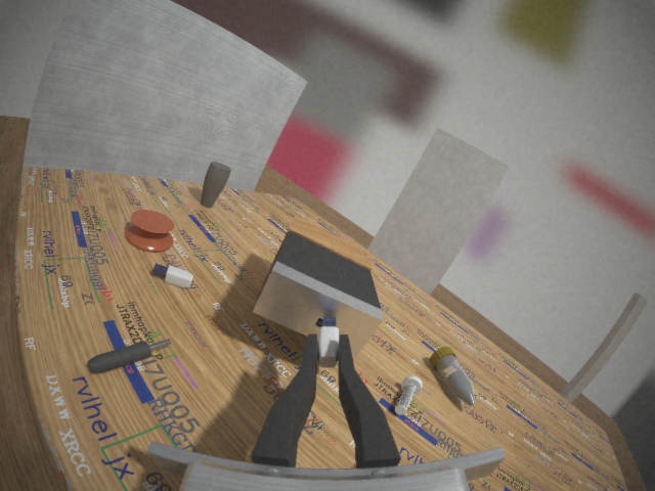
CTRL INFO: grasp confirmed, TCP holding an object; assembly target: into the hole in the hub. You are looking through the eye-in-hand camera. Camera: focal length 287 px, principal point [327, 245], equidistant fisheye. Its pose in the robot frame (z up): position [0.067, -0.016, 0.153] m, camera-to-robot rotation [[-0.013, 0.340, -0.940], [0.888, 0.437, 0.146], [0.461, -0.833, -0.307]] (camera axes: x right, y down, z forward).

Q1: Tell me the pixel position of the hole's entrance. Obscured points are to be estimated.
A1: [322, 324]
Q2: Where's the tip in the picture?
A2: [329, 320]
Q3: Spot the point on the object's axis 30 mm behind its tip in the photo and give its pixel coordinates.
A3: [327, 356]
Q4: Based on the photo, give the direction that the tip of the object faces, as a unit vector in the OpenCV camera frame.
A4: [0.04, -0.44, 0.90]
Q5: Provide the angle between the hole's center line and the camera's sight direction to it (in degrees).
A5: 36°
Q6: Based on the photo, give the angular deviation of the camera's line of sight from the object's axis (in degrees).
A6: 41°
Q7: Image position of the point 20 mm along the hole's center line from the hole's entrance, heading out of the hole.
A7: [321, 343]
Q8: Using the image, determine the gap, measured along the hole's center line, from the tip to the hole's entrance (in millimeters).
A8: 4.3 mm
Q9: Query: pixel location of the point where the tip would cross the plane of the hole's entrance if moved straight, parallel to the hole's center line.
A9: [329, 317]
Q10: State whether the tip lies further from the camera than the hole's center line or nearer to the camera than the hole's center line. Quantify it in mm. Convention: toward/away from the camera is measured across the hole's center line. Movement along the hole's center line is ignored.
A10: Nearer, 6.1 mm
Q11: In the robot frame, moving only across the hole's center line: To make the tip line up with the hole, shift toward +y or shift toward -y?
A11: -y
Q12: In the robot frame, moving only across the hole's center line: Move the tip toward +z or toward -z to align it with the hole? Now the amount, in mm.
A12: -z, 7.4 mm
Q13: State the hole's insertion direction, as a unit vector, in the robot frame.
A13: [-1.00, 0.00, 0.00]
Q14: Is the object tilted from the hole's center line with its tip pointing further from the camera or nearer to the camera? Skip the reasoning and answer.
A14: Nearer
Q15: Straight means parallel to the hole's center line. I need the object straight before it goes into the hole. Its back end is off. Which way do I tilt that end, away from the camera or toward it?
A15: Toward the camera.
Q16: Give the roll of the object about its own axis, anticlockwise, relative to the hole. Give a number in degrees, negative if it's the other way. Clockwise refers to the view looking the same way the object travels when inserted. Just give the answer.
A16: 27
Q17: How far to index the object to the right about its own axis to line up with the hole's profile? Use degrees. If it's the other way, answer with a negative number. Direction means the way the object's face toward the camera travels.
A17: 27
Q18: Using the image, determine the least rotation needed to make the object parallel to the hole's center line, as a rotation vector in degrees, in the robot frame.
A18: [0, -6, -2]
